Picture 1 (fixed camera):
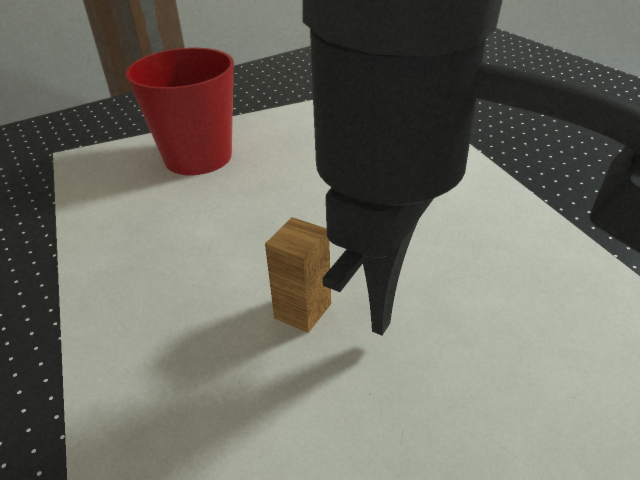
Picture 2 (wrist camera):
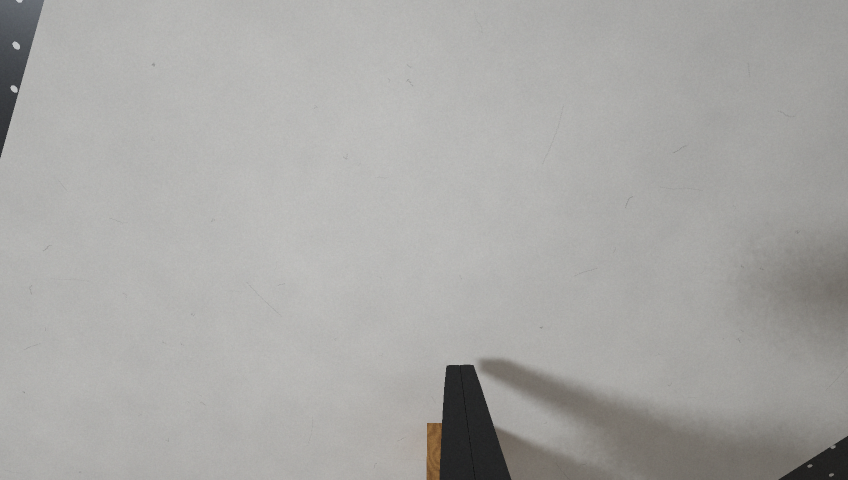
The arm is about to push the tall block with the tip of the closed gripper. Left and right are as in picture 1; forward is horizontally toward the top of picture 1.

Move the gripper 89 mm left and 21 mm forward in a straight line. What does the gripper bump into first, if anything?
The tall block
